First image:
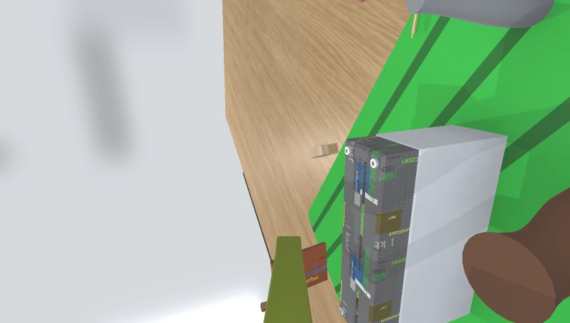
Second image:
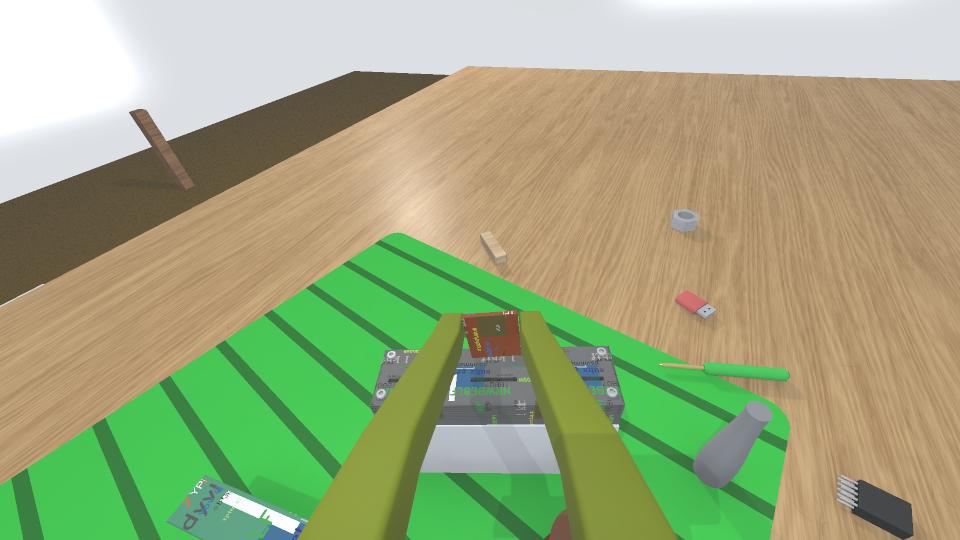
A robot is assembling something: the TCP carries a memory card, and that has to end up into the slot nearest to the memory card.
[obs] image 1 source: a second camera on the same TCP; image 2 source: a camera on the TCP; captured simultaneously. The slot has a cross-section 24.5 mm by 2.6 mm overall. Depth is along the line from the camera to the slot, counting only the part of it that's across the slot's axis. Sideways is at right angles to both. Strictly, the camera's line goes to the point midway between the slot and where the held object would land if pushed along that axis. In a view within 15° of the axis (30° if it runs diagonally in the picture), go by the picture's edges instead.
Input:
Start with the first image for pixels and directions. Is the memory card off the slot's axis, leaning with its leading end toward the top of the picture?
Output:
Yes

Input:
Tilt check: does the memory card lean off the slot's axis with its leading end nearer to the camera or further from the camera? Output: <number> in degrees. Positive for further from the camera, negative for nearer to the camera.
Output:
1

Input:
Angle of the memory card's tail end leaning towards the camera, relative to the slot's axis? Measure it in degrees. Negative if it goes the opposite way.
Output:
1
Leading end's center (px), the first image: (326, 260)
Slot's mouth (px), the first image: (360, 253)
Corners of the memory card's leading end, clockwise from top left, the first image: (324, 241), (326, 243), (327, 279), (326, 277)
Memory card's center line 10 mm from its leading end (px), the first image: (310, 267)
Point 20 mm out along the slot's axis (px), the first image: (329, 262)
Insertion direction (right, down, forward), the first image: [0.94, -0.13, 0.33]
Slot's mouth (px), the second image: (493, 379)
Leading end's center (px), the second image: (496, 355)
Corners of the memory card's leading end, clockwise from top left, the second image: (472, 354), (521, 351), (521, 355), (472, 358)
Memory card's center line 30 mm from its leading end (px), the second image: (489, 316)
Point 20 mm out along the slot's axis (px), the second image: (491, 356)
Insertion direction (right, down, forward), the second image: [0.08, 0.76, 0.65]
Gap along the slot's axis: 23.2 mm
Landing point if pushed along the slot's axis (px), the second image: (498, 381)
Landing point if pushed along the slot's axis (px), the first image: (361, 251)
